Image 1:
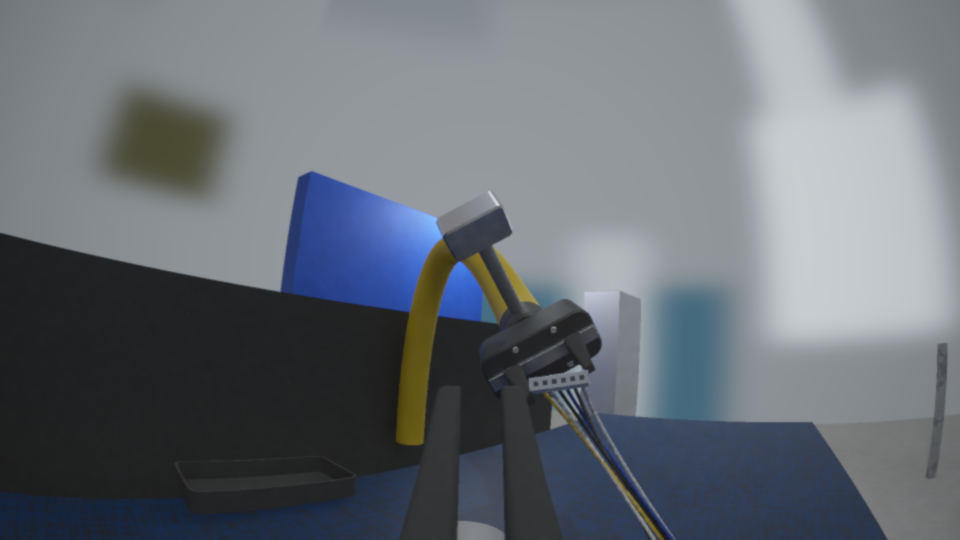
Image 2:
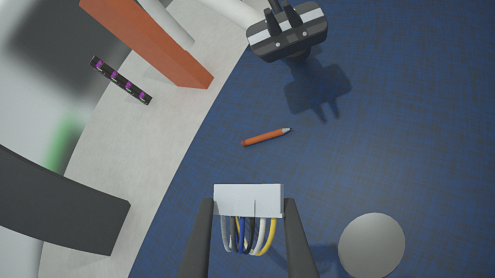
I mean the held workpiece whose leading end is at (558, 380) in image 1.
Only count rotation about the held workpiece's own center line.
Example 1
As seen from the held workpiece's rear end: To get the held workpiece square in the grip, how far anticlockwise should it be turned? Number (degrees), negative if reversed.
-20.6
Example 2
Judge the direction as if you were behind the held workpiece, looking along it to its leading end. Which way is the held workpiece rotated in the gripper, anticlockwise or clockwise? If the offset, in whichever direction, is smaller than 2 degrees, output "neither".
anticlockwise
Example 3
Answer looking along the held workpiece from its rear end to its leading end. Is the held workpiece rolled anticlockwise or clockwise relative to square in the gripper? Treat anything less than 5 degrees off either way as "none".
anticlockwise
